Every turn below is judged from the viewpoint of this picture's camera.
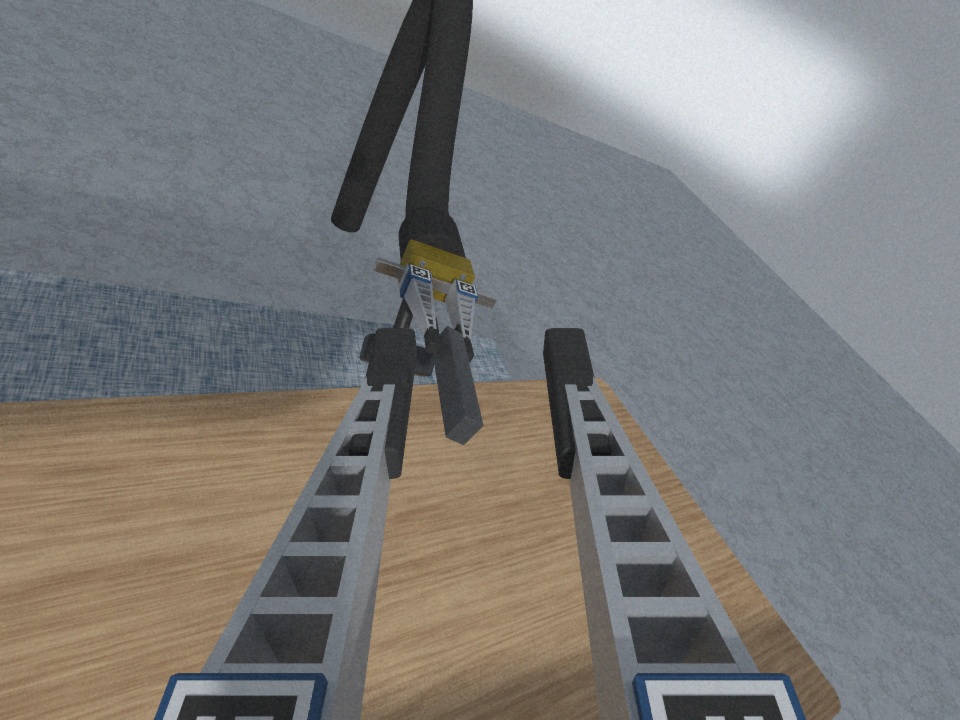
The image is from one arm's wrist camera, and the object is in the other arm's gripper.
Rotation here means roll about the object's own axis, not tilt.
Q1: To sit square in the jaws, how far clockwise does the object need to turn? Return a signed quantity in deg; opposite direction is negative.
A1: -14.3
